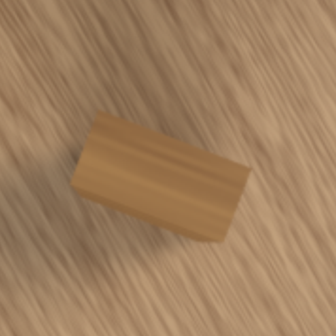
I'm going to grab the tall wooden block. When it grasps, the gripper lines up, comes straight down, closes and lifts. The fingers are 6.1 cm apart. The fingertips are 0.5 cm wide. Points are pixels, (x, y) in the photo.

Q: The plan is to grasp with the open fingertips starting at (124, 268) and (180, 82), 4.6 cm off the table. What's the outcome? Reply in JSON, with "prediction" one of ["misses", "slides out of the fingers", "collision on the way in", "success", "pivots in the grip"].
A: {"prediction": "success"}
